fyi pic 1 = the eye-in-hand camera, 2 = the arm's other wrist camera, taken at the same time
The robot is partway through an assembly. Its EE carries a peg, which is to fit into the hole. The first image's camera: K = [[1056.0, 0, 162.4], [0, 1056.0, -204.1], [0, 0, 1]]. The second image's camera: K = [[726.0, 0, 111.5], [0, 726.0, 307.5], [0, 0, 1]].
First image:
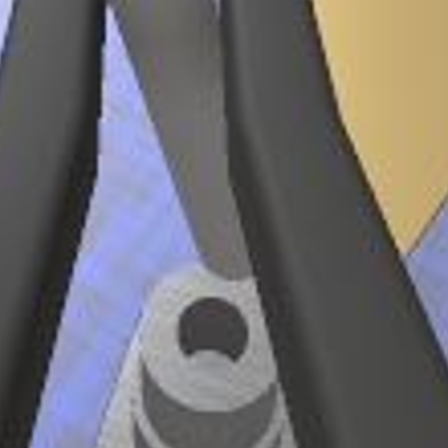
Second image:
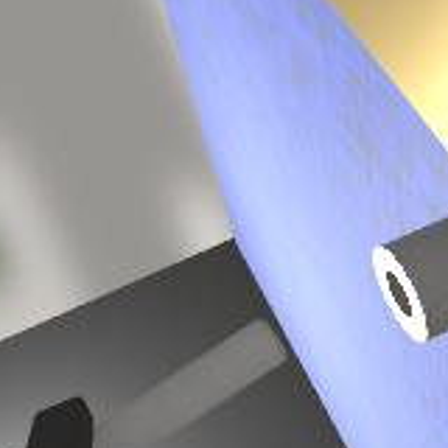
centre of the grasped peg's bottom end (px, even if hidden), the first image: [237, 246]
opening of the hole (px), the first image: [212, 332]
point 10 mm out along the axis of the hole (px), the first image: [214, 306]
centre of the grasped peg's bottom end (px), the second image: [276, 336]
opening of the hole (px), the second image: [398, 294]
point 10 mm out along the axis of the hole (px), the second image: [361, 310]
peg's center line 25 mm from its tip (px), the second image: [194, 390]
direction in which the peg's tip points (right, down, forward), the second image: [0.81, -0.56, -0.15]
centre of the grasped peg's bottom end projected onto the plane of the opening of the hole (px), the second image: [396, 285]
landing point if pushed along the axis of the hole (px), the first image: [229, 337]
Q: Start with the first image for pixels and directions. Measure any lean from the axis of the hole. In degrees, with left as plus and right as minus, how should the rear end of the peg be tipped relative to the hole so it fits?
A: -11.2°
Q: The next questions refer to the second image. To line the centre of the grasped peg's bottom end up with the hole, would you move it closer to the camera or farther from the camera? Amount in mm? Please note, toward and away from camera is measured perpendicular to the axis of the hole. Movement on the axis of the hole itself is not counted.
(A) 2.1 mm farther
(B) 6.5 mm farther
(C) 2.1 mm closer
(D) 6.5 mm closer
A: A
